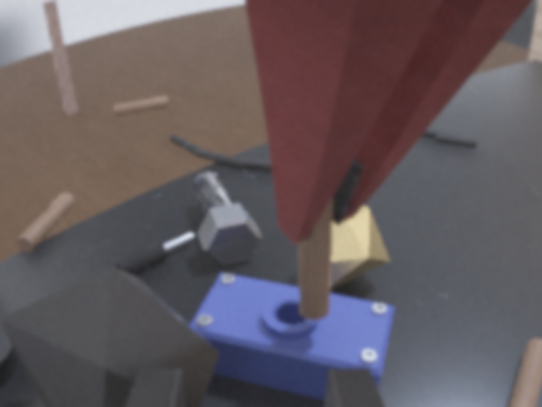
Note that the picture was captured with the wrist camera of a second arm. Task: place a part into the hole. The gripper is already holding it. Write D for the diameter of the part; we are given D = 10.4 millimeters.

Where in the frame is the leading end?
(314, 309)

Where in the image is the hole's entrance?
(290, 312)

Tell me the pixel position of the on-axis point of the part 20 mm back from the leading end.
(314, 263)

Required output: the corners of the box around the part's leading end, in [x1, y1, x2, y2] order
[299, 299, 329, 320]

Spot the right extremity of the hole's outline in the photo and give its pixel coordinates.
(307, 312)

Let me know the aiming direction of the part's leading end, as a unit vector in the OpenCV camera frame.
[0.07, 0.71, 0.70]

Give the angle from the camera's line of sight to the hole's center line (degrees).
46°

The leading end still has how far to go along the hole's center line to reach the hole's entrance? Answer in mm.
7.3 mm

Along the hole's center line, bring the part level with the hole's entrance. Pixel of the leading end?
(313, 325)

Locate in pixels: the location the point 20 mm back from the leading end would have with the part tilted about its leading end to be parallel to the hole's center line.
(317, 263)

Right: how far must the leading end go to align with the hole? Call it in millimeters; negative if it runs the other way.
-8.2

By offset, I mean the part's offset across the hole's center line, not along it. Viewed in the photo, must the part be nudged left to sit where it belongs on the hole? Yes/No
Yes

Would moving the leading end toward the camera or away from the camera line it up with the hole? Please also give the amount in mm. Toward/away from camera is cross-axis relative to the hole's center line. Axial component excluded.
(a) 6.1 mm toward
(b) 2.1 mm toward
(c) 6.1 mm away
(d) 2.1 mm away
c

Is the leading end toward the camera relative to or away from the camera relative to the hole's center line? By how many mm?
Toward, 6.1 mm
